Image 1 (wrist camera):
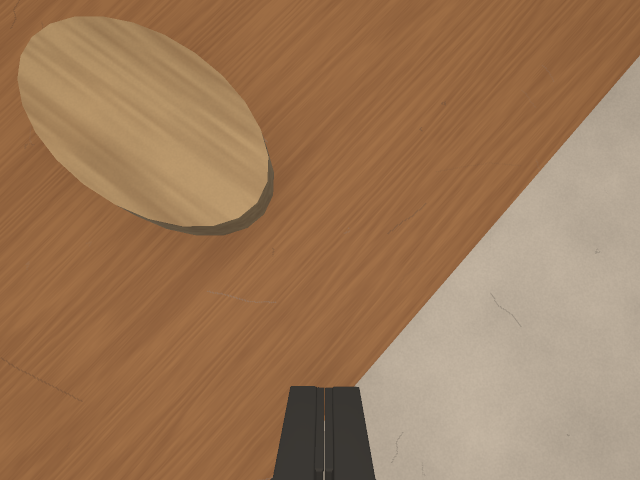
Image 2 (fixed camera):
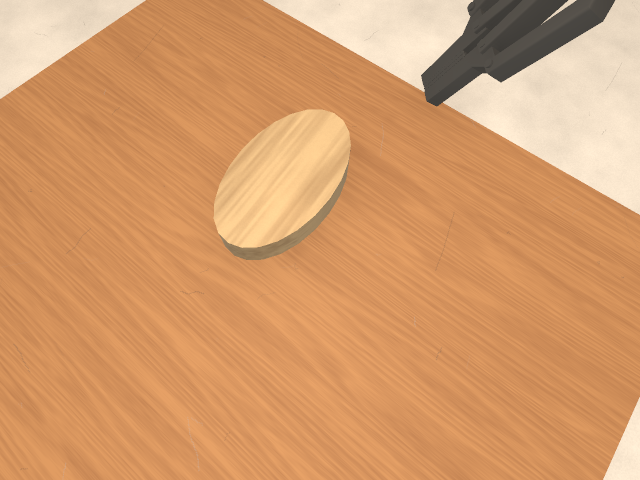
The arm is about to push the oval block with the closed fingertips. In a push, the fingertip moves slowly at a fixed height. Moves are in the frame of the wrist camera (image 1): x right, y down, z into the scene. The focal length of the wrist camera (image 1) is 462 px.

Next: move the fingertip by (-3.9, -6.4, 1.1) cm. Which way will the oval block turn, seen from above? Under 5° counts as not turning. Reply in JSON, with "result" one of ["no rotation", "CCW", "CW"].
{"result": "no rotation"}

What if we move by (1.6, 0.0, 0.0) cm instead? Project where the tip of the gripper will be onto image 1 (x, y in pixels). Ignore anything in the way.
(372, 398)
